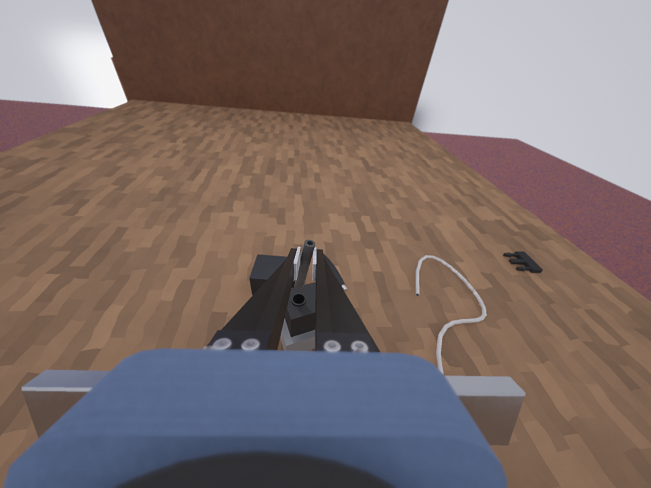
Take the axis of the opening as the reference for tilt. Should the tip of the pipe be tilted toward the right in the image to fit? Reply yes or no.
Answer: yes
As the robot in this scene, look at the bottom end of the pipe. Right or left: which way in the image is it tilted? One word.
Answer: left
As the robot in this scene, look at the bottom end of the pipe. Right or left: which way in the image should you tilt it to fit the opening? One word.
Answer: right
